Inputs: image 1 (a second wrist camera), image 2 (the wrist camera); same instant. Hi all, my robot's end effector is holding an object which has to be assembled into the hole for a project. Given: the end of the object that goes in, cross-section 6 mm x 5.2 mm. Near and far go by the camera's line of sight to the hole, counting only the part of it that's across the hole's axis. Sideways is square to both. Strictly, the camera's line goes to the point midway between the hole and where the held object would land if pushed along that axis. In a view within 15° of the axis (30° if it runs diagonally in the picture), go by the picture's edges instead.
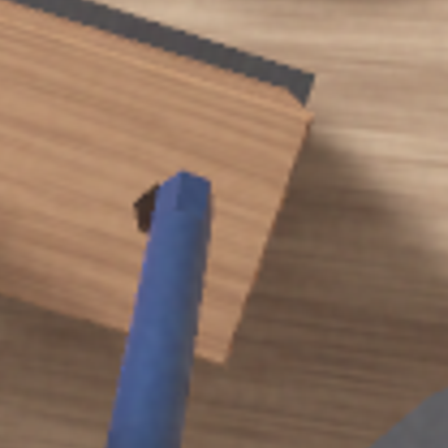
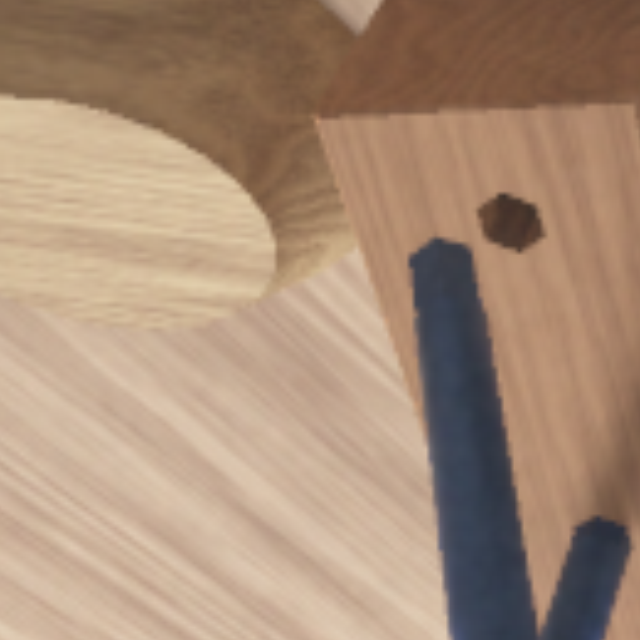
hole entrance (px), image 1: (162, 212)
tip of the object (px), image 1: (187, 194)
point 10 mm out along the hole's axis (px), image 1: (164, 227)
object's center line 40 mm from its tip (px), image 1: (151, 399)
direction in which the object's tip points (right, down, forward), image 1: [0.22, -0.44, 0.87]
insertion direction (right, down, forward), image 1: [0.12, -0.15, 0.98]
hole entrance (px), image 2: (510, 223)
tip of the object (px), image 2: (443, 263)
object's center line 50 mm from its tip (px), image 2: (493, 627)
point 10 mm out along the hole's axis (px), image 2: (483, 284)
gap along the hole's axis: 8.2 mm
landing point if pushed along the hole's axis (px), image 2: (466, 214)
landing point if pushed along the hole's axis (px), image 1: (183, 183)
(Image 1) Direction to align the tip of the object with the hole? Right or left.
left
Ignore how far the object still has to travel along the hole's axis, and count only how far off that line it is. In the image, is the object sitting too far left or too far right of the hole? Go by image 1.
Right
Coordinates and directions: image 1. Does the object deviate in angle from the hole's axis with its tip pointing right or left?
right
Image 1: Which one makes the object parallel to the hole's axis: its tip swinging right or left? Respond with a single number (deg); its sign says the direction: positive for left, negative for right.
+6
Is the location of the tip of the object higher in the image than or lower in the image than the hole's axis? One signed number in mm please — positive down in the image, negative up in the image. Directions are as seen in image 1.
-3.3
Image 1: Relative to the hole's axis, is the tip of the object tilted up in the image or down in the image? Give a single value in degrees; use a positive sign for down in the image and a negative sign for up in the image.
-18
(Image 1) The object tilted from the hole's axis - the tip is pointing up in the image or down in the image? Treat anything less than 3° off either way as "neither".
up
